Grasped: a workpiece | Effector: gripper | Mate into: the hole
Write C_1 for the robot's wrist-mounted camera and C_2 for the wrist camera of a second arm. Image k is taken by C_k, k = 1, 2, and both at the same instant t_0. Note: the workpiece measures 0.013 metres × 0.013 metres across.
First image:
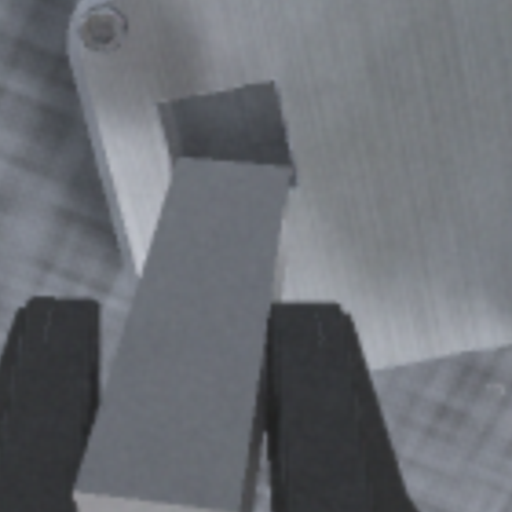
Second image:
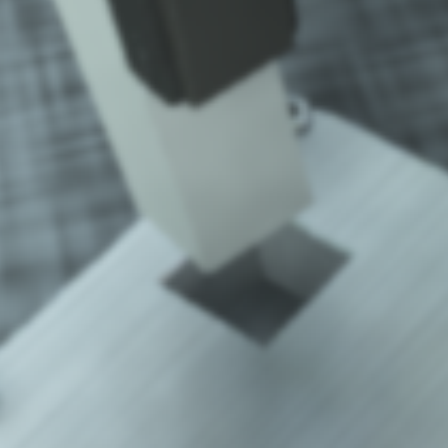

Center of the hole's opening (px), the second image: [256, 267]

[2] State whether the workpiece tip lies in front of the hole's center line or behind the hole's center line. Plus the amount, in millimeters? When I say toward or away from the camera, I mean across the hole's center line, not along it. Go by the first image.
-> Behind, 2.2 mm

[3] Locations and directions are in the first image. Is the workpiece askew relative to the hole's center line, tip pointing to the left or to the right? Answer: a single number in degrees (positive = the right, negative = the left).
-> 8

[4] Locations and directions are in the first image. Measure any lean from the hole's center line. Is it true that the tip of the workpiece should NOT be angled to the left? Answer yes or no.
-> no
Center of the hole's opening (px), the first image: [227, 147]
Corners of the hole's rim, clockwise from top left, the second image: [159, 281], [249, 196], [352, 254], [263, 344]
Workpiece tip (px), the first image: [232, 211]
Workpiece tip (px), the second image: [225, 208]

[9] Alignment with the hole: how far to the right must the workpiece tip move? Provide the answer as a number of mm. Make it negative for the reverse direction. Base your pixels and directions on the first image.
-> -0.3
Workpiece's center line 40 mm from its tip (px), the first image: [178, 460]
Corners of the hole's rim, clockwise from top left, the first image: [156, 105], [274, 82], [298, 188], [182, 210]
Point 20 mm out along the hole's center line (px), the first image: [230, 235]
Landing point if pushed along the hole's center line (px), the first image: [230, 163]
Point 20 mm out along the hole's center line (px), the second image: [228, 132]
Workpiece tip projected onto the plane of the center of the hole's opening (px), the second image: [241, 280]

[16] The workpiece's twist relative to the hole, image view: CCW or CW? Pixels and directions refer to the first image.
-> CW

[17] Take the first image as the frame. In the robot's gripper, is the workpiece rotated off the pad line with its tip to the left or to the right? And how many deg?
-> Right, 8°
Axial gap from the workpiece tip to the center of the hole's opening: 11.3 mm
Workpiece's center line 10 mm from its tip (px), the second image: [199, 130]

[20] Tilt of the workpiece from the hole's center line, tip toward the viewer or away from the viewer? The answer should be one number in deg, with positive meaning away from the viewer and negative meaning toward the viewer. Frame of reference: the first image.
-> -1
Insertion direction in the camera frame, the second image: [0.06, 0.55, 0.83]

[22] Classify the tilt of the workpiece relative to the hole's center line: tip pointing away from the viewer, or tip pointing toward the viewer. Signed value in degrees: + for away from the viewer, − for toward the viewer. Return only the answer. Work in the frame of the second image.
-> -6
